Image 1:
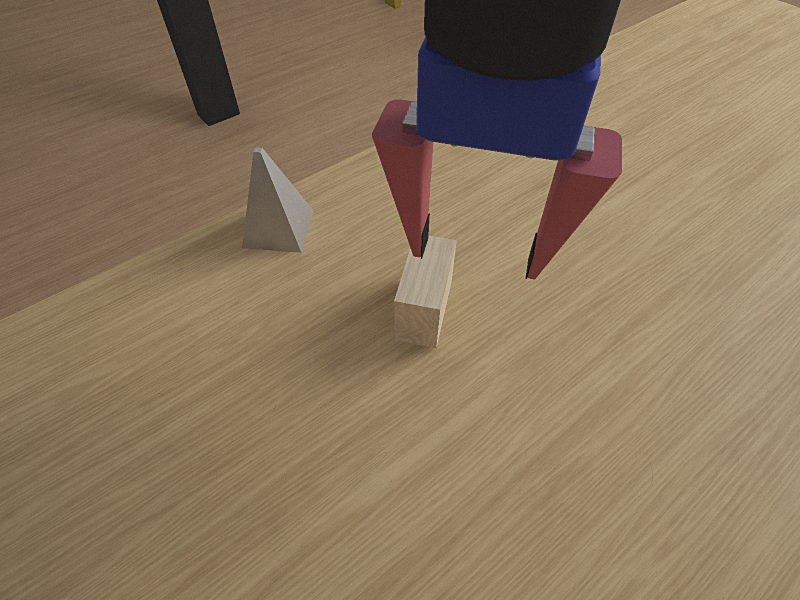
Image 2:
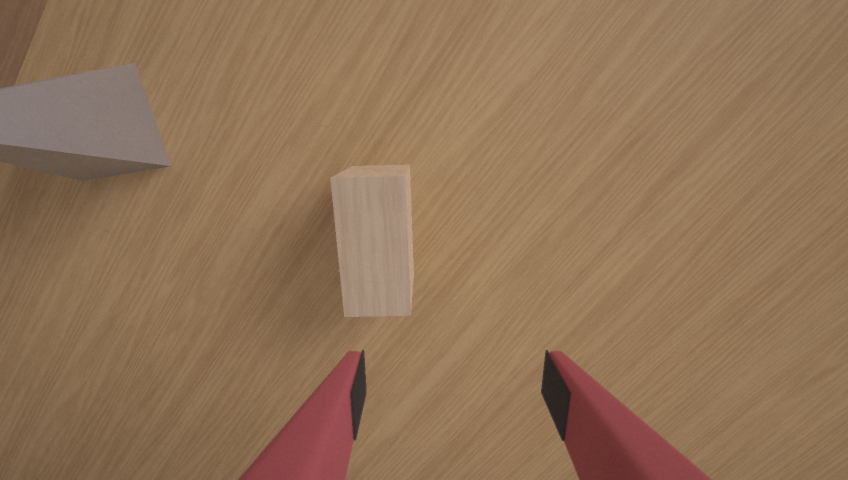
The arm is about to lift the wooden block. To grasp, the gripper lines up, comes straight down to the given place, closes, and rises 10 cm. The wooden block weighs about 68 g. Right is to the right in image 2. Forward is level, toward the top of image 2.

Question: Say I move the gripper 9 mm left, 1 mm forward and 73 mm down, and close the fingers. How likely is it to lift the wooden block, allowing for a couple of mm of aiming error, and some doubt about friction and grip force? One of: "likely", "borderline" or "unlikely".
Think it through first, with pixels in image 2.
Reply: Open fingertips: (369, 284) and (485, 284)
Their height above the table: 29 mm
Way in: a finger hits the wooden block at (362, 316).
Answer: unlikely

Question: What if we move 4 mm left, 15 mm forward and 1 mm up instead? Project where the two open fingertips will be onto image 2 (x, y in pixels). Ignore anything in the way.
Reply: (351, 335) and (536, 335)

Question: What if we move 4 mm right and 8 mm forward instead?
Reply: (377, 351) and (558, 351)
